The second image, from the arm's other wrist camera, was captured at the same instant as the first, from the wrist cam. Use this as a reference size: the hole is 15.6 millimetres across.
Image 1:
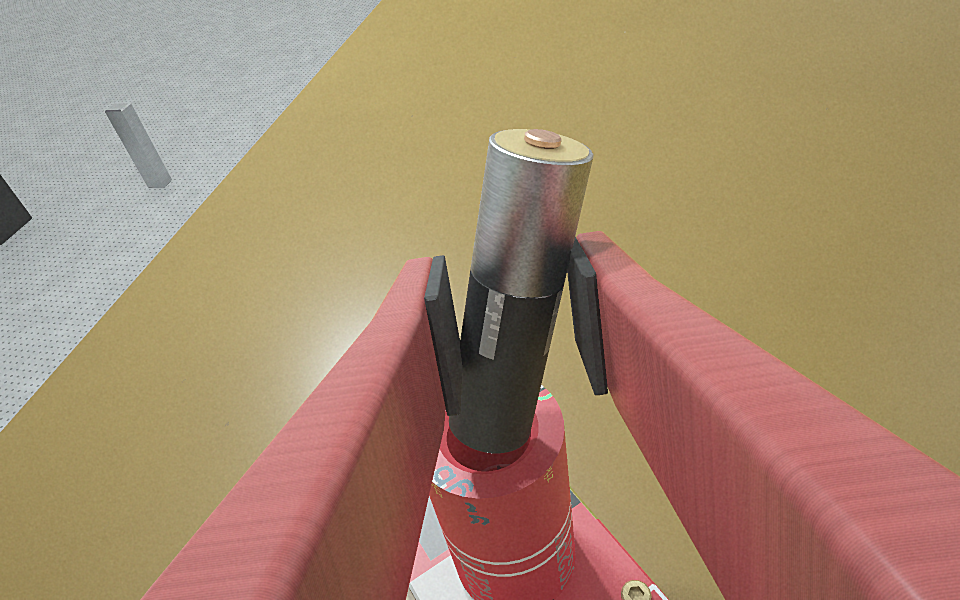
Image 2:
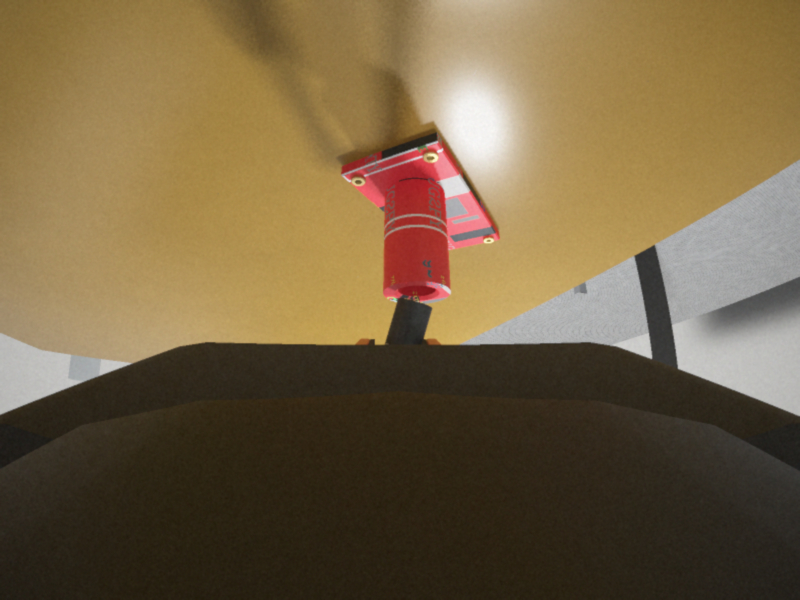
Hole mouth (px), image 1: [487, 429]
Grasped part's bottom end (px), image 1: [489, 425]
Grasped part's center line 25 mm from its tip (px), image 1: [512, 302]
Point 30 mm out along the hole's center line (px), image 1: [461, 311]
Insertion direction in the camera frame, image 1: [0.14, 0.72, 0.68]
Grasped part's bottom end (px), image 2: [415, 302]
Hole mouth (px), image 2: [416, 293]
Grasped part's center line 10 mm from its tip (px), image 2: [408, 326]
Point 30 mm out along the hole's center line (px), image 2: [417, 366]
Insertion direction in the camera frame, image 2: [0.00, -0.96, 0.29]
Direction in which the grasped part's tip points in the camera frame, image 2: [0.28, -0.96, 0.08]
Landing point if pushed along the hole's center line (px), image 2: [415, 291]
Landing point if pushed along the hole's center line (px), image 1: [492, 441]
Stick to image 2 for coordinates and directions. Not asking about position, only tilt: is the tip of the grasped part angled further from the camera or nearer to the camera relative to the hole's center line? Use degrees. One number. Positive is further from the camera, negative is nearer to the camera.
-11
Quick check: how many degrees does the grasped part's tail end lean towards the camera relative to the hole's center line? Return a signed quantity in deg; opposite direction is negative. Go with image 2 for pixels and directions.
-11
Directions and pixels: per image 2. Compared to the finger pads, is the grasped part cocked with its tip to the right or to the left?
Right
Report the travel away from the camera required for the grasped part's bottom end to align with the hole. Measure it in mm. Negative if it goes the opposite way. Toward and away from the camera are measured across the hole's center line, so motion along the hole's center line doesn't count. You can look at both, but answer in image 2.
+2.9
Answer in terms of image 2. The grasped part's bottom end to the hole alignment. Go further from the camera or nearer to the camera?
Further
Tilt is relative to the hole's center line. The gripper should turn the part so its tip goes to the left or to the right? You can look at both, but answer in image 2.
So the tip goes to the left.
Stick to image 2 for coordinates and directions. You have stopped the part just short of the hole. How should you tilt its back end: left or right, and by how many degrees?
Right, 17°
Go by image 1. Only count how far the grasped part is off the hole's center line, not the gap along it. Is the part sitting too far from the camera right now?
No
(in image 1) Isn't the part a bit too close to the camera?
Yes
